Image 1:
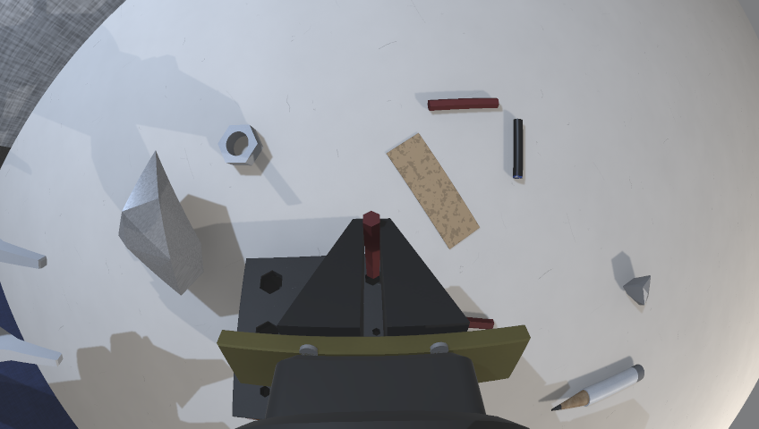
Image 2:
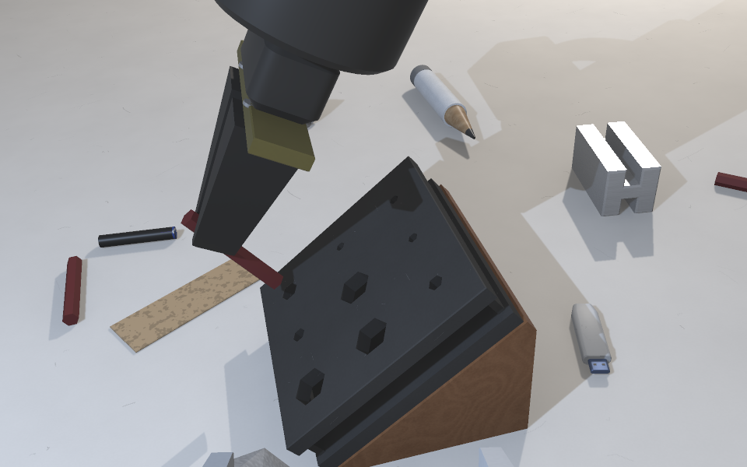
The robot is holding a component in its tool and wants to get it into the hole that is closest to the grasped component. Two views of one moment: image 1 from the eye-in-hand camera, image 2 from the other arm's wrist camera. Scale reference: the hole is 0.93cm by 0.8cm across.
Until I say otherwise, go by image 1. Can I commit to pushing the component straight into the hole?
Not yet. Turn the component 3° counterclockwise, as seen from its rear end. Then push it straight in.
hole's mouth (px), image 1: (372, 278)
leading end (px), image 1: (373, 272)
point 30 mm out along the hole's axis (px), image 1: (371, 252)
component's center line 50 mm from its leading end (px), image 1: (371, 221)
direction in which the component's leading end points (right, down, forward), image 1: [0.00, 0.58, 0.81]
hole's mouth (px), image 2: (289, 291)
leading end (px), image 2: (276, 281)
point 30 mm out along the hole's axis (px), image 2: (240, 256)
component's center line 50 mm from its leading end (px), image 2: (191, 220)
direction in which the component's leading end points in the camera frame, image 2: [0.62, 0.54, 0.56]
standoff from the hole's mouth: 7.9 mm
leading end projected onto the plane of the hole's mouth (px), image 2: (289, 290)
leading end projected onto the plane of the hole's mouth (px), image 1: (373, 278)
